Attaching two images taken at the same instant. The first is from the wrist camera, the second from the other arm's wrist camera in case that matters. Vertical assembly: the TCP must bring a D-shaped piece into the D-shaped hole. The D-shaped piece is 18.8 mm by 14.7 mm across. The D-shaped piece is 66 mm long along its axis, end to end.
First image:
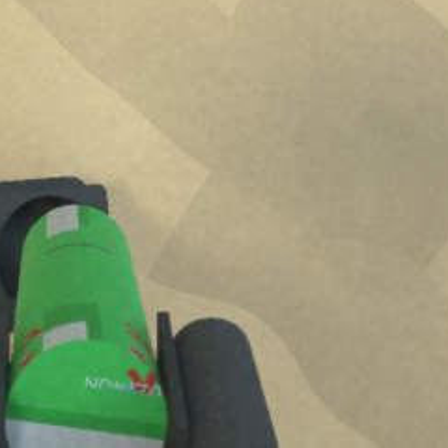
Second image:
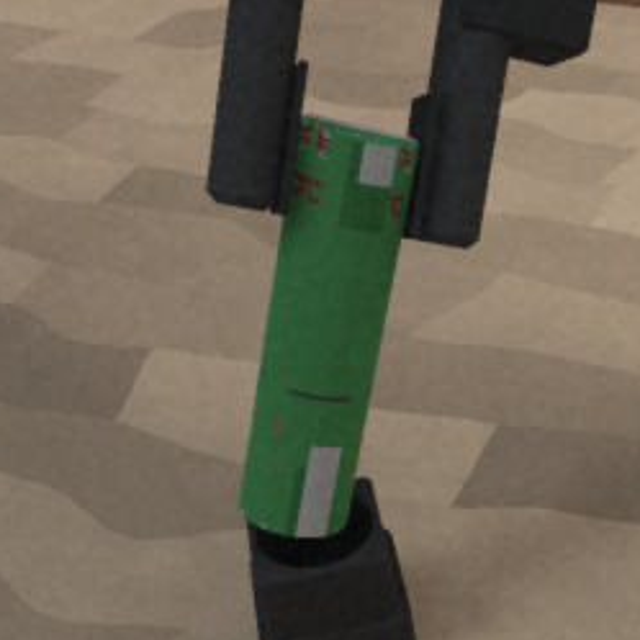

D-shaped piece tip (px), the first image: (76, 258)
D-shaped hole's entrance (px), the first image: (51, 255)
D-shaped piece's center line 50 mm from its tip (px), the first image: (82, 367)
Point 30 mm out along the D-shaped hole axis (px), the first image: (117, 259)
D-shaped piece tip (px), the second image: (293, 511)
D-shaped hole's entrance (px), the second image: (314, 527)
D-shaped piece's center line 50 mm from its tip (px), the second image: (341, 233)
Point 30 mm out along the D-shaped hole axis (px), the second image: (282, 391)
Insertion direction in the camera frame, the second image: [0.04, 0.73, 0.68]
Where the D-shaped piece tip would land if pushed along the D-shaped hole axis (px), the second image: (297, 528)
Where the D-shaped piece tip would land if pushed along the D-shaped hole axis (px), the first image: (68, 258)
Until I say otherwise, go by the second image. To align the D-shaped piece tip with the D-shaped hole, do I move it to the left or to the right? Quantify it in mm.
Right, 3.0 mm
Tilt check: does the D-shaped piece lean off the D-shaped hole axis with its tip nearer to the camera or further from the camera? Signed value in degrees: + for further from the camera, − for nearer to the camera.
-13
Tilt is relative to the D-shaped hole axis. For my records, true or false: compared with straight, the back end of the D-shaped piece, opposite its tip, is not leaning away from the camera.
False
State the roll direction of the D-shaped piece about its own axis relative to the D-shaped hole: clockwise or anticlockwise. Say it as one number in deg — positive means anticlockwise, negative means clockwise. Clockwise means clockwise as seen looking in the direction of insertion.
-10
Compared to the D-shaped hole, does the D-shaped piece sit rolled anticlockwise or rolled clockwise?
Clockwise
